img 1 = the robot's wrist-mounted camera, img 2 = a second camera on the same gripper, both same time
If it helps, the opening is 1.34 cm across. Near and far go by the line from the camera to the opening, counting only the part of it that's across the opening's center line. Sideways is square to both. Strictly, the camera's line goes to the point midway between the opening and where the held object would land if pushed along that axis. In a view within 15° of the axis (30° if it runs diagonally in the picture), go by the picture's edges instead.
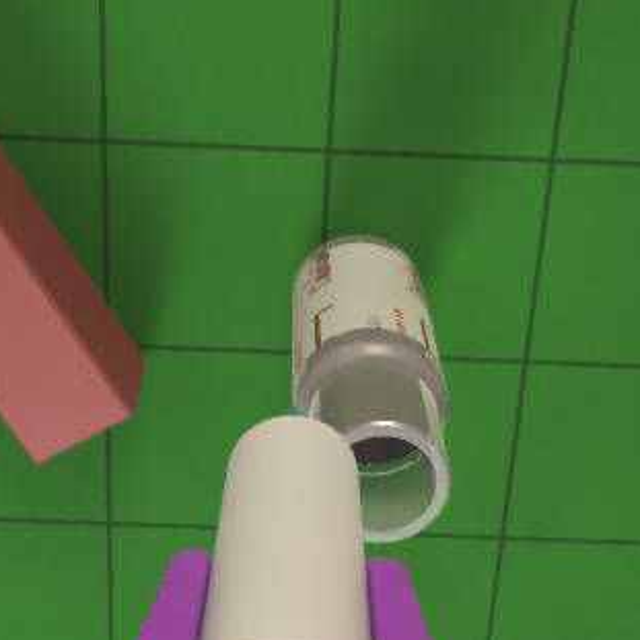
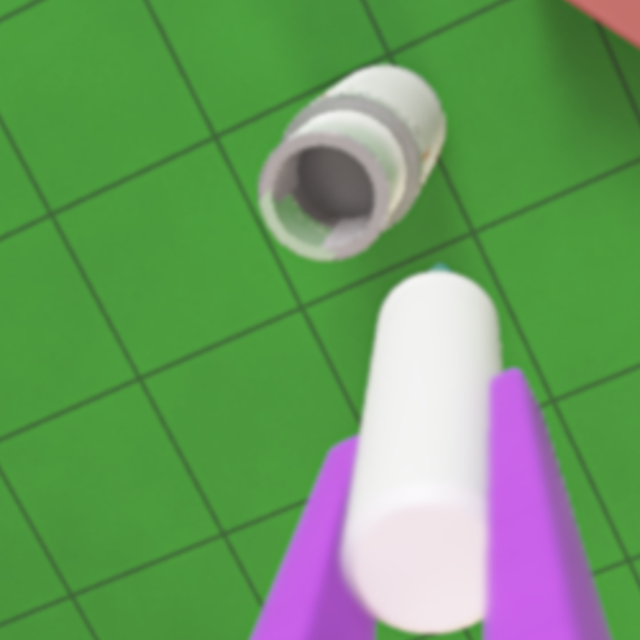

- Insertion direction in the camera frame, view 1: [0.00, -0.43, 0.90]
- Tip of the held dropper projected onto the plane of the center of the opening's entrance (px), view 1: (294, 382)
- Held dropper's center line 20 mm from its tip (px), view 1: (292, 487)
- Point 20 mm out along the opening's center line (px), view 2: (291, 233)
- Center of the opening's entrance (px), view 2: (323, 196)
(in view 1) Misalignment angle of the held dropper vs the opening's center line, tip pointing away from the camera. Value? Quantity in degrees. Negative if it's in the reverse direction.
7
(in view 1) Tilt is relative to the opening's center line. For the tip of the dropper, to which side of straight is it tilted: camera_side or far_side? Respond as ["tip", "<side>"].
["tip", "far_side"]
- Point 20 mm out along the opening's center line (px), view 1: (393, 578)
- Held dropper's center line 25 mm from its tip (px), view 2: (437, 358)
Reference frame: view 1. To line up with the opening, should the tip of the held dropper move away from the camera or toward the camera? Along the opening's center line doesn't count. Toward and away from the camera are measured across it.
Away
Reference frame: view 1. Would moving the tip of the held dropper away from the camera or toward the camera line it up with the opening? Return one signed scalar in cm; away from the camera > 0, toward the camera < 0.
1.47
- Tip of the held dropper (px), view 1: (295, 414)
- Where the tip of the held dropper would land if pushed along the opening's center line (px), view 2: (446, 255)
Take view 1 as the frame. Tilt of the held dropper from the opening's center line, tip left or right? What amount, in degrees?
1° right
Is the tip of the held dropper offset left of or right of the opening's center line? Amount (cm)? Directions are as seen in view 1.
0.93 cm left
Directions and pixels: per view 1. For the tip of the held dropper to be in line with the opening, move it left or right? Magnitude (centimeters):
0.93 cm right
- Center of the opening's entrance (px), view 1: (381, 484)
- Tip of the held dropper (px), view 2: (440, 272)
